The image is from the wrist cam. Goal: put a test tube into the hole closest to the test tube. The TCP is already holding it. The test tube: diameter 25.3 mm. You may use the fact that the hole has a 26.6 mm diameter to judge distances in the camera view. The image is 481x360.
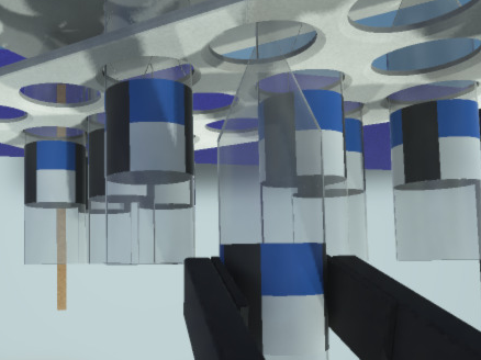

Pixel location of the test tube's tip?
x=266, y=48
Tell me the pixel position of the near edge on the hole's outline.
x=260, y=25
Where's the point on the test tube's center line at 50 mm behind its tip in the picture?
x=271, y=248
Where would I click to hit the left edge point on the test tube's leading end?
x=253, y=49
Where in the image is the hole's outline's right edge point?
x=317, y=43
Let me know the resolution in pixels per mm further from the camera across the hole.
1.6
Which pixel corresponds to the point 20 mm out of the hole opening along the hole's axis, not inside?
x=264, y=127
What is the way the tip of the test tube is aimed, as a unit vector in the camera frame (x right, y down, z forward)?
[-0.01, -1.00, 0.05]
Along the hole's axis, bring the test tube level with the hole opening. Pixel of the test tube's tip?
x=266, y=47
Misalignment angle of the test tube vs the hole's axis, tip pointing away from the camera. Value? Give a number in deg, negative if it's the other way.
-1
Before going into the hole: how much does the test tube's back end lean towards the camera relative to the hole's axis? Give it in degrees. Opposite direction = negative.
-1
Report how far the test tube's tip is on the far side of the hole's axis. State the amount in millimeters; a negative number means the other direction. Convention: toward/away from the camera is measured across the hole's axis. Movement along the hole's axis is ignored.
-0.8
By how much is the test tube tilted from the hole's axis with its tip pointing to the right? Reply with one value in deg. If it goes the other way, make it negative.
0
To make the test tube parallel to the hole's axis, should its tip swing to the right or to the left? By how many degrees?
0 degrees
